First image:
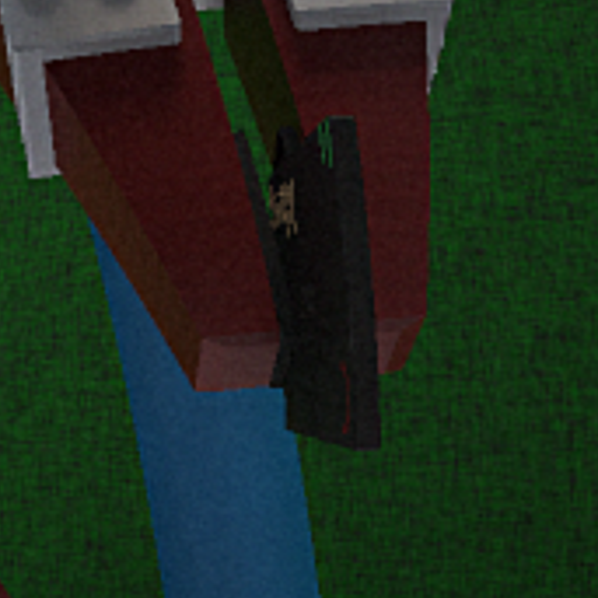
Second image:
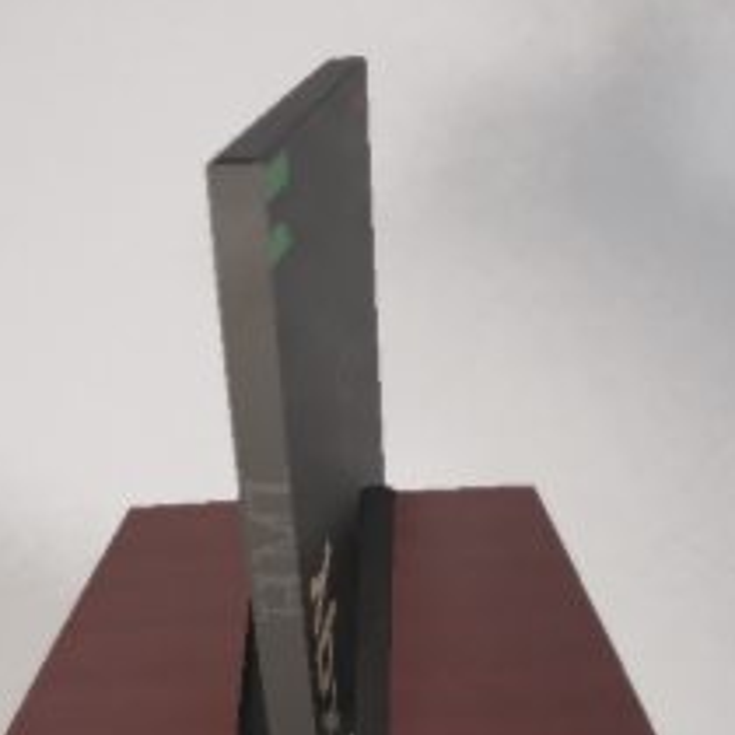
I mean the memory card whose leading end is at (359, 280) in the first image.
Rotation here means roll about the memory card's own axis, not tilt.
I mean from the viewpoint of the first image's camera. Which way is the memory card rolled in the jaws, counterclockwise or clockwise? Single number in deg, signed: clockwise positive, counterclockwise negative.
+4.2
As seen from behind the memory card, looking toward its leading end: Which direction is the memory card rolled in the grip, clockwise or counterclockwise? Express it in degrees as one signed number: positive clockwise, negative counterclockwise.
-4.2
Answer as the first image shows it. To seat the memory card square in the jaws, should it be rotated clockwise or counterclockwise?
Counterclockwise
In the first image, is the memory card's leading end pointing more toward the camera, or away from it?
Toward
